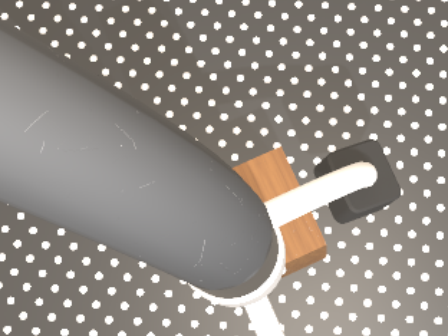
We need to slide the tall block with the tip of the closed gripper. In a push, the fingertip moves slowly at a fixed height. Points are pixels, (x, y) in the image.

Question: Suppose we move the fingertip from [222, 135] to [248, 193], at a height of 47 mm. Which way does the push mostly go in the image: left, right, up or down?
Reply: down

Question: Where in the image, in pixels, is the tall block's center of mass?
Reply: [280, 215]

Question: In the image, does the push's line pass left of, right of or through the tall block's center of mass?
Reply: Left of it

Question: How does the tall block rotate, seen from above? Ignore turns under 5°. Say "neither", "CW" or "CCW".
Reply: CCW
